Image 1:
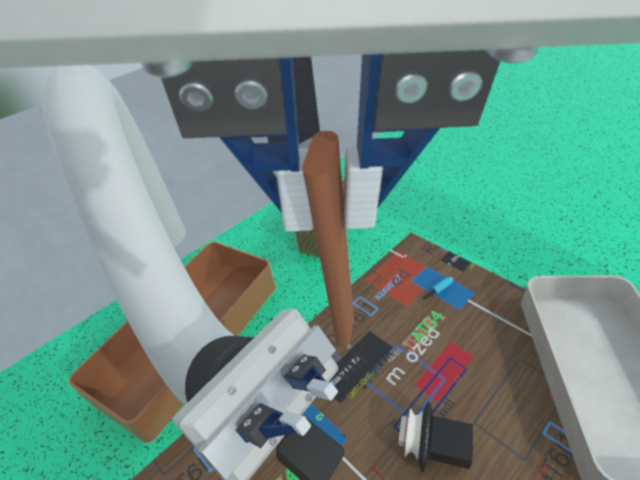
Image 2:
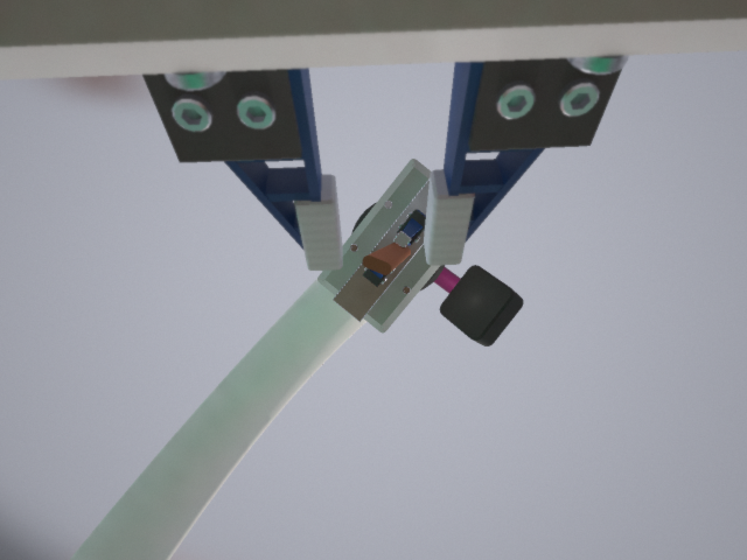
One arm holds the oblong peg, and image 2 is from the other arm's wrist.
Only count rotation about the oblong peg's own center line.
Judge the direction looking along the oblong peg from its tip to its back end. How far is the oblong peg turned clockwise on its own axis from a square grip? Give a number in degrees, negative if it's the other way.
-17
